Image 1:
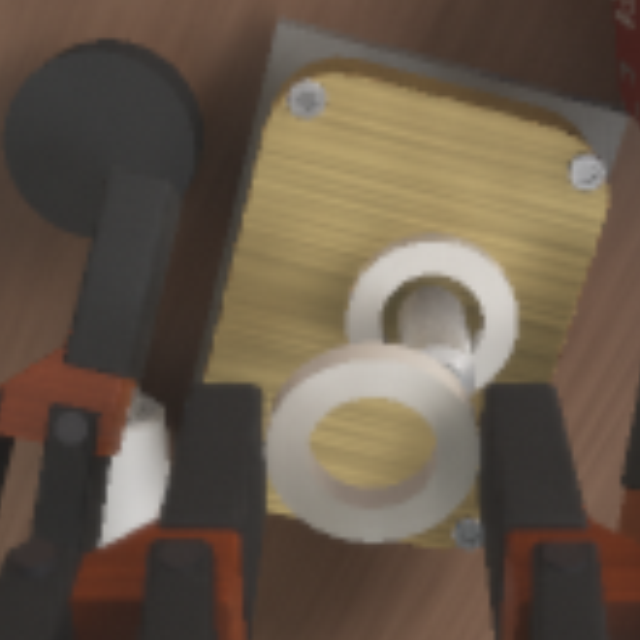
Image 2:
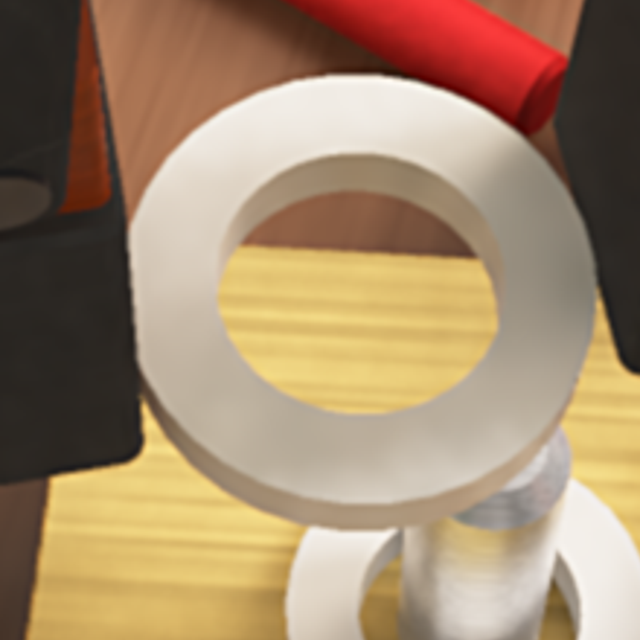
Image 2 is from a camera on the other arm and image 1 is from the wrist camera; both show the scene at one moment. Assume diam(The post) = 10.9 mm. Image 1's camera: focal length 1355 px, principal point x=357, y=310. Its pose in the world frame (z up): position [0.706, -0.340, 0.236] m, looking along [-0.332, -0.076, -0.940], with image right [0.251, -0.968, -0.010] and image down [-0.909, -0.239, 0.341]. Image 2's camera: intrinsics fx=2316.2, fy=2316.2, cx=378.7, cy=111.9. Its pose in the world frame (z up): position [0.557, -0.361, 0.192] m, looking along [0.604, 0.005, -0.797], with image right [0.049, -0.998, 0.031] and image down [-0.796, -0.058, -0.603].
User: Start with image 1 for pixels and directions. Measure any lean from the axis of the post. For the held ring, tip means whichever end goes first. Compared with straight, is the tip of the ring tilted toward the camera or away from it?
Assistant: The tip is tilted 7° toward the camera.
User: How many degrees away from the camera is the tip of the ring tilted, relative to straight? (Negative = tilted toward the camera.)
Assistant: -7°
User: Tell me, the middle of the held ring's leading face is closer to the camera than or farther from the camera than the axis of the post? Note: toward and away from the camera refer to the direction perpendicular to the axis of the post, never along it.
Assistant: Closer
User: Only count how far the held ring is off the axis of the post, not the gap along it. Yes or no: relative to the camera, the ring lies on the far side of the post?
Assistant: No
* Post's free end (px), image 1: x=439, y=385
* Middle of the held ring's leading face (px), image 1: x=372, y=434
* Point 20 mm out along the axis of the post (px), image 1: x=446, y=445
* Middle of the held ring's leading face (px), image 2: x=356, y=314
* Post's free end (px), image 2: x=493, y=444
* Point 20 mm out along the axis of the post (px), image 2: x=517, y=282
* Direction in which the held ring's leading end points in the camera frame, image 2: [-0.06, 0.51, 0.86]
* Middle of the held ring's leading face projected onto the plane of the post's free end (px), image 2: x=350, y=459
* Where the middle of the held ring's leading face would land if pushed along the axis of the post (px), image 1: x=372, y=380
